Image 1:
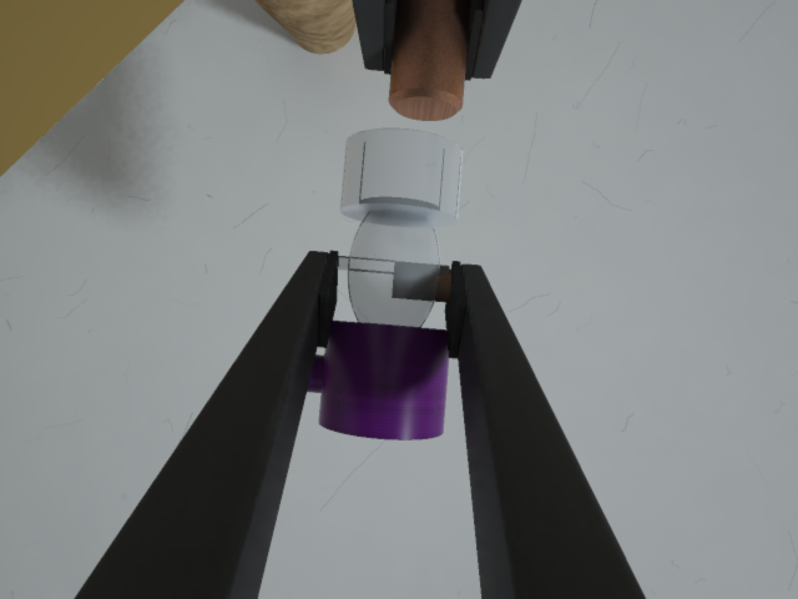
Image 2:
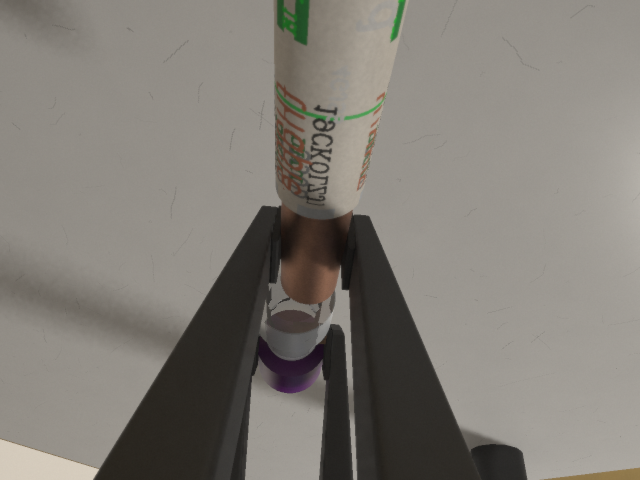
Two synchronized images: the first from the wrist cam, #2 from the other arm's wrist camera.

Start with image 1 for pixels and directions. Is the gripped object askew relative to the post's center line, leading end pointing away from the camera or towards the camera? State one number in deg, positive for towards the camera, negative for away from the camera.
0

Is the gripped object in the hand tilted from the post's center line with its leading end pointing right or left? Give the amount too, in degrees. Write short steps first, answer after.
Leading end at (404, 148)
50 mm back along its center line: (386, 364)
If it were straight, that would be at (386, 364)
The difference has a component of 0.0 px right
At about 4.4 px/mm, that's 0.0 / 4.4 = 0.0 mm
Its rear end leans asin(0.0 / 50) = 0° that way
=> 0°
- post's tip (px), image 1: (425, 109)
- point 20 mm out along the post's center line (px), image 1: (418, 194)
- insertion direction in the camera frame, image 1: [0.08, -1.00, 0.05]
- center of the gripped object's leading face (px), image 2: (294, 294)
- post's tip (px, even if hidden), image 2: (308, 281)
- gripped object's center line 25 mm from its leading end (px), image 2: (292, 325)
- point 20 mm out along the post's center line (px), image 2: (305, 309)
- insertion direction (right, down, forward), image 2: [0.07, -0.57, -0.82]
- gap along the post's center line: 9.6 mm
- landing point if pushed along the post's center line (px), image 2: (295, 280)
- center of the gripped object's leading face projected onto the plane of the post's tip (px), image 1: (407, 107)
